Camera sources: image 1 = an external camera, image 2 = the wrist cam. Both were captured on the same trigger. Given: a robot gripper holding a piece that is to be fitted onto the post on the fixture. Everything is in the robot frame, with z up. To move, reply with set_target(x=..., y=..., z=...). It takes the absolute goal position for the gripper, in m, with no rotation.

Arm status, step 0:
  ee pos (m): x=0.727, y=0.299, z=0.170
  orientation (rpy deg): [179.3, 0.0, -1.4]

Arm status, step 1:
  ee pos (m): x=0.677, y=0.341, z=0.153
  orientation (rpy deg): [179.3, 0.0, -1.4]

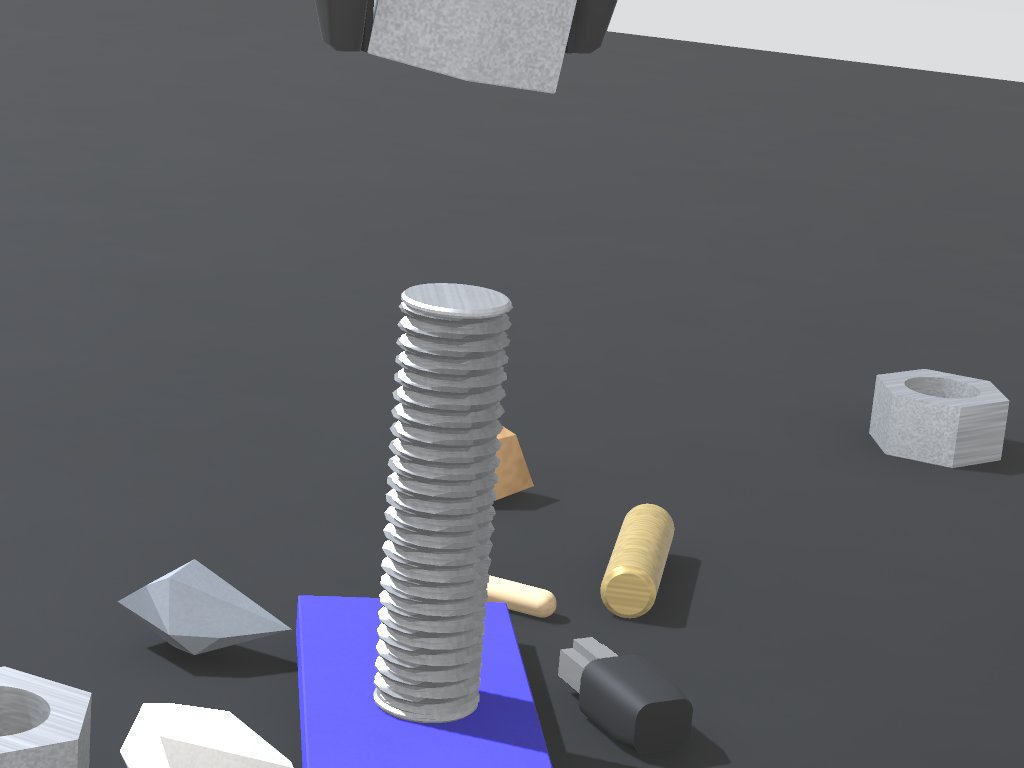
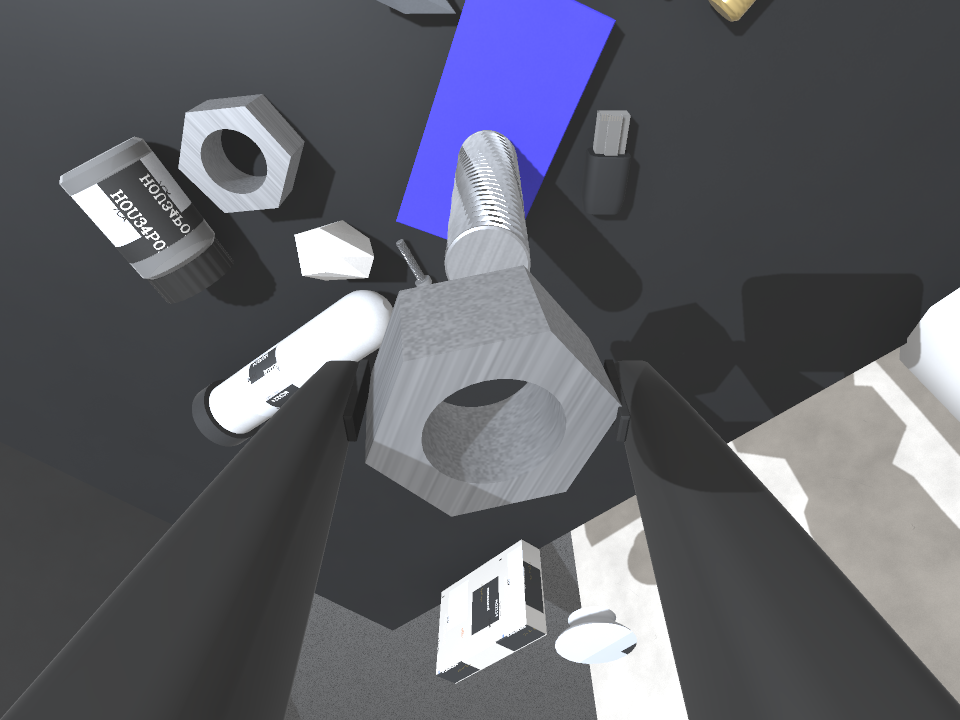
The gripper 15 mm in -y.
set_target(x=0.677, y=0.326, z=0.153)
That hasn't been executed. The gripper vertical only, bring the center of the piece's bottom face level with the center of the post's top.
set_target(x=0.677, y=0.341, z=0.106)
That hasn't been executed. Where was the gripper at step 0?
x=0.727, y=0.299, z=0.170
